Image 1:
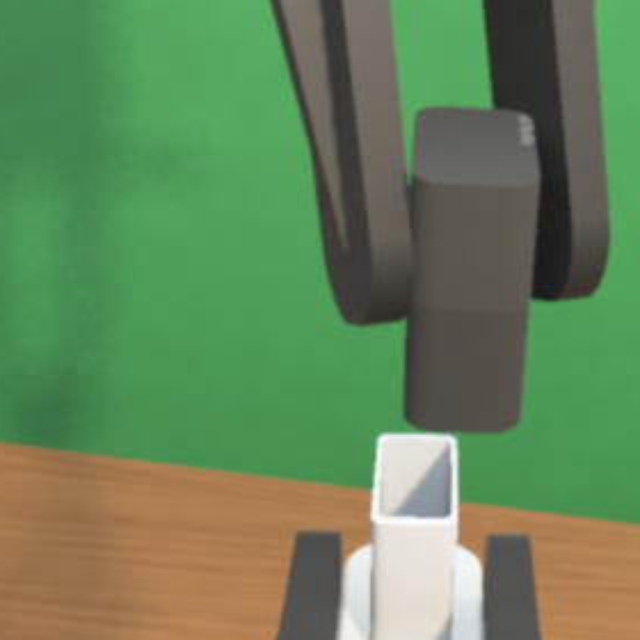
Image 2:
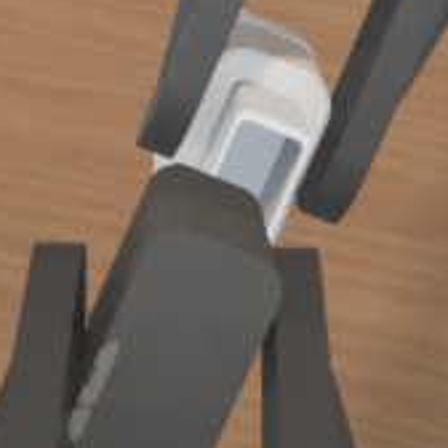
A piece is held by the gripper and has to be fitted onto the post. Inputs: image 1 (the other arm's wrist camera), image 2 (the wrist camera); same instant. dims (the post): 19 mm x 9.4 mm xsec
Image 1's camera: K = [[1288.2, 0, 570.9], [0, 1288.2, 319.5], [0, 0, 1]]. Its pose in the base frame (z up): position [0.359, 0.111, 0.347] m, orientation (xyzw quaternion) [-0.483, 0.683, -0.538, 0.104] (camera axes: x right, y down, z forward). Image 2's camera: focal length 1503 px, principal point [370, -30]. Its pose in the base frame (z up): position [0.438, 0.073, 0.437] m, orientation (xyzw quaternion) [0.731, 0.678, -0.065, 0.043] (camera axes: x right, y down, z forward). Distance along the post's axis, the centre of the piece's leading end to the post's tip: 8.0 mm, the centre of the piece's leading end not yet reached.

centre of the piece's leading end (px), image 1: [461, 380]
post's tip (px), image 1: [416, 476]
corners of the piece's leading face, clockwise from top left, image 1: [408, 330], [513, 334], [521, 435], [401, 432]
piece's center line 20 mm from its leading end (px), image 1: [470, 227]
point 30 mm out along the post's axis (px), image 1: [424, 235]
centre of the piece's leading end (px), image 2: [174, 270]
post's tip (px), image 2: [245, 195]
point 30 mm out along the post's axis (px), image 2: [255, 279]
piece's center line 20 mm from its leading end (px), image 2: [175, 326]
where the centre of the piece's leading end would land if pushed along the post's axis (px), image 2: [175, 248]
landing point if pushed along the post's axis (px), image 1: [458, 438]
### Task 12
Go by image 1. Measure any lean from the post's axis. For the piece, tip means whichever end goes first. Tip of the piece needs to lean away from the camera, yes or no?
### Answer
No
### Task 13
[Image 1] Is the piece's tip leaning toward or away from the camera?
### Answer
It's leaning away from the camera.
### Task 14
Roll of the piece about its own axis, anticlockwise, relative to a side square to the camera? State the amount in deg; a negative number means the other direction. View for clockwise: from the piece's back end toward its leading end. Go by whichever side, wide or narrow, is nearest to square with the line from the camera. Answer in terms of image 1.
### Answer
2
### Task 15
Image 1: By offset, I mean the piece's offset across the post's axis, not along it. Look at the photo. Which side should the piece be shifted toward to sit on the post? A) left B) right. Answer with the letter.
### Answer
A
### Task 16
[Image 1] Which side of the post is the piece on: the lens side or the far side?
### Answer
the far side
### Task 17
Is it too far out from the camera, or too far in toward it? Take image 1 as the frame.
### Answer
Too far out from the camera, 9 mm.
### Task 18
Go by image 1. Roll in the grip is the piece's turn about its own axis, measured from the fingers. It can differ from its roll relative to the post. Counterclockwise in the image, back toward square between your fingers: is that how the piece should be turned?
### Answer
Yes
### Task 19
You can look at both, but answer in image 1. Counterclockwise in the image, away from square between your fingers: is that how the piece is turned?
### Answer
No
